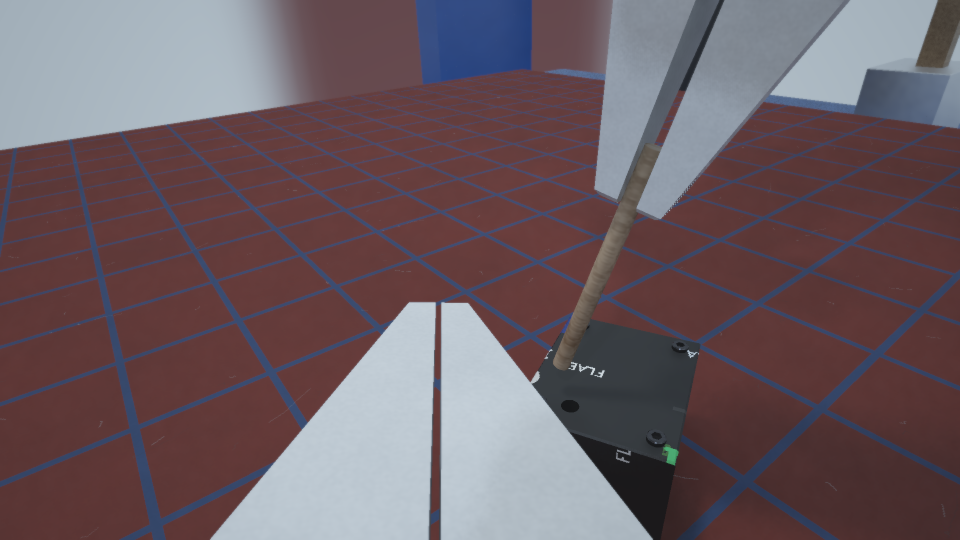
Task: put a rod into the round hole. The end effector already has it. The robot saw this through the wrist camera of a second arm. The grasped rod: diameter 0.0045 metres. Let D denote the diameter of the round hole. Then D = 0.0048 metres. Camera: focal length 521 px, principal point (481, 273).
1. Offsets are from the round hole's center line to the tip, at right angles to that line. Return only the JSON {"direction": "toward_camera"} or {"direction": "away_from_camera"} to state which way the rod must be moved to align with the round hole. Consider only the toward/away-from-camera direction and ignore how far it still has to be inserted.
{"direction": "toward_camera"}
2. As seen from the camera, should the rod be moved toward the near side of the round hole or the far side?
near
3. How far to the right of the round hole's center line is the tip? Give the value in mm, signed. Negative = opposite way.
-3.0
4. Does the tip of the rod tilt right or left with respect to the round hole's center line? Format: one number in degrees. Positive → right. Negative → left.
-16
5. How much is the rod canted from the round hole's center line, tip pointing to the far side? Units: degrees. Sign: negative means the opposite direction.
0
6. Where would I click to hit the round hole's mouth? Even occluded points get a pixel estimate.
(570, 406)
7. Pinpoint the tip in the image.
(560, 364)
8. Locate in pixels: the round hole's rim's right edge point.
(579, 406)
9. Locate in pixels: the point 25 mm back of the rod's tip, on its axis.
(593, 289)
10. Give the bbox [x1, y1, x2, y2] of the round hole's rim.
[560, 399, 579, 412]
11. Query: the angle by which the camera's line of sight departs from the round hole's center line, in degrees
47°
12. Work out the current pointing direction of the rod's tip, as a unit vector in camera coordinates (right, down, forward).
[-0.24, 0.82, 0.52]
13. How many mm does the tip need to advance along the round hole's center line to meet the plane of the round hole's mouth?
9.4 mm
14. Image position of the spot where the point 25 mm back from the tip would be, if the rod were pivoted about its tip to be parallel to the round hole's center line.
(564, 283)
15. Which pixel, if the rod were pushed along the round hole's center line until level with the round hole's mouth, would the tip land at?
(559, 391)
